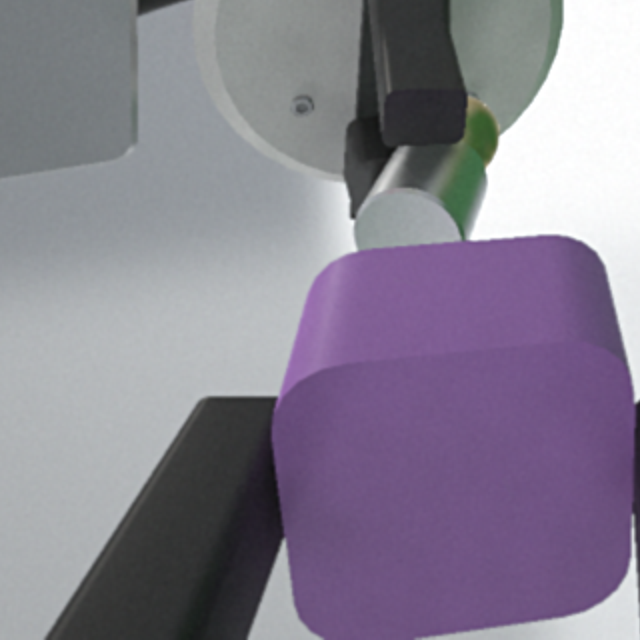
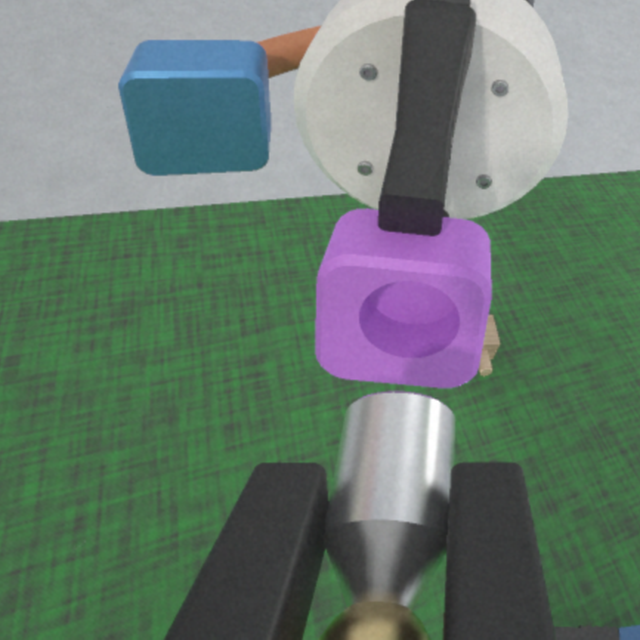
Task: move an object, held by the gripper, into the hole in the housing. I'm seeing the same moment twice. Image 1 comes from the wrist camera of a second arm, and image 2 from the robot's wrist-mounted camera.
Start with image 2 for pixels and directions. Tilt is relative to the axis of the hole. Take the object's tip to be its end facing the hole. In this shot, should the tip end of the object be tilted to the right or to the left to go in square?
It should be tilted to the right.
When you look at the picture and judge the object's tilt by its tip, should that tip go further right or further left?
The tip should go further right.
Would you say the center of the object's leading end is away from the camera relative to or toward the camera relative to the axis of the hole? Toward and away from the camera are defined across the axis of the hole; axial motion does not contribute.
Toward
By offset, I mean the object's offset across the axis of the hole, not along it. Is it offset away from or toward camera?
Toward
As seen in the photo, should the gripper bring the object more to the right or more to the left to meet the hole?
It should bring it more to the left.
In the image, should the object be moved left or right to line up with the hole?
Left
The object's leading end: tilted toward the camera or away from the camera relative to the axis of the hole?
Toward
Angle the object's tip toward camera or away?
away
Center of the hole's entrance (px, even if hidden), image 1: (441, 374)
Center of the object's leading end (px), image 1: (408, 241)
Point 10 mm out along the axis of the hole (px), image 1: (444, 308)
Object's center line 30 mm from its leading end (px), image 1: (460, 133)
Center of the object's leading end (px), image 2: (401, 416)
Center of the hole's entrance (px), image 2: (409, 320)
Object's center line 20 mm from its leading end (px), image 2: (382, 587)
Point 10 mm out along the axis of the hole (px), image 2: (403, 363)
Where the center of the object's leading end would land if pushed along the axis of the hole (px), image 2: (417, 298)
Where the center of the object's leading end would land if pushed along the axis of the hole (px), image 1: (390, 386)
